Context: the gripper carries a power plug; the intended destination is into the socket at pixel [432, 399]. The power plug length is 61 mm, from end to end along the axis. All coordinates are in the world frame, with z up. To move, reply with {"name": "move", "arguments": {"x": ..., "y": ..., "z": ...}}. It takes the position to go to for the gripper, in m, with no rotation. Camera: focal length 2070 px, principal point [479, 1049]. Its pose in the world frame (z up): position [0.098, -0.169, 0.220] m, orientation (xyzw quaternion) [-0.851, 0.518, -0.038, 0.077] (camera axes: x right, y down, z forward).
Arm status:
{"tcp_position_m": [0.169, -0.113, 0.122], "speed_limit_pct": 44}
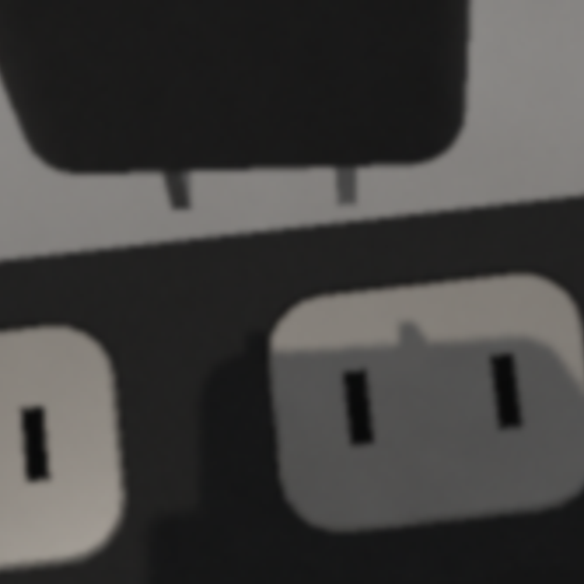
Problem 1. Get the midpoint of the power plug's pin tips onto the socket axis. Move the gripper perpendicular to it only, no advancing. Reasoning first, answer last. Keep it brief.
Now at [0.169, -0.113, 0.122]
Move by [-0.002, -0.015, 0.000]
x: 0.169 - 0.002 = 0.167
y: -0.113 - 0.015 = -0.128
z: 0.122 + 0.000 = 0.122
=> {"name": "move", "arguments": {"x": 0.167, "y": -0.128, "z": 0.122}}
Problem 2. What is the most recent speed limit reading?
44%
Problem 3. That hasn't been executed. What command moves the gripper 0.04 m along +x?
{"name": "move", "arguments": {"x": 0.209, "y": -0.113, "z": 0.122}}
